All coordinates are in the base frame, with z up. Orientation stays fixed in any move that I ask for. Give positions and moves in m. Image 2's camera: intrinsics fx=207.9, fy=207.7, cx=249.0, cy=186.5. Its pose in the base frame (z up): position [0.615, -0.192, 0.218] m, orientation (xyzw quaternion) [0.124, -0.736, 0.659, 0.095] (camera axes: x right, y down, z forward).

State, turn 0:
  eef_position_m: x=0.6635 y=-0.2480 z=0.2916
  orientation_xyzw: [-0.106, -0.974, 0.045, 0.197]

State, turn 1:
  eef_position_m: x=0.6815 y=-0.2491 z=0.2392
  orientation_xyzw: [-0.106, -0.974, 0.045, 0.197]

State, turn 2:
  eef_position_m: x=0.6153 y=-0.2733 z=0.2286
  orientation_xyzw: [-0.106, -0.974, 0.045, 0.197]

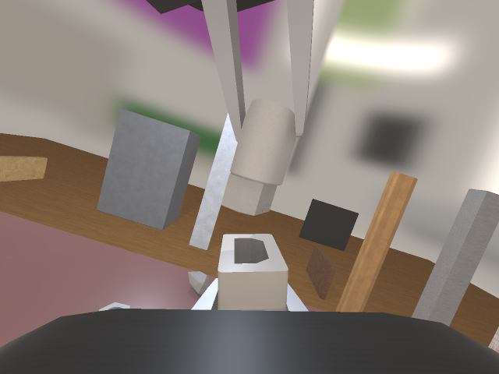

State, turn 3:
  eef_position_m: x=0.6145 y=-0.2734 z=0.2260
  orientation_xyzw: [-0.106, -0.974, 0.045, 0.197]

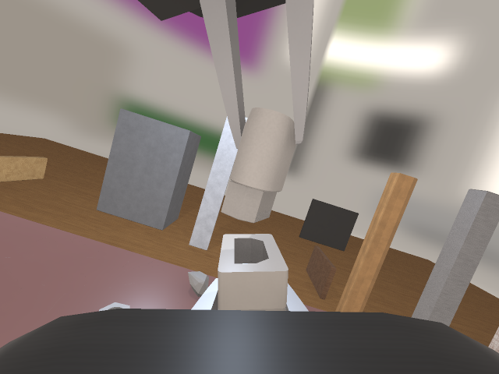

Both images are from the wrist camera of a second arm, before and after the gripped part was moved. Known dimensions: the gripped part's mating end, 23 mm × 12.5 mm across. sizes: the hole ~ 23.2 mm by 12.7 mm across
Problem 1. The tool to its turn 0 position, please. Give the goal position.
x=0.6635 y=-0.2480 z=0.2916
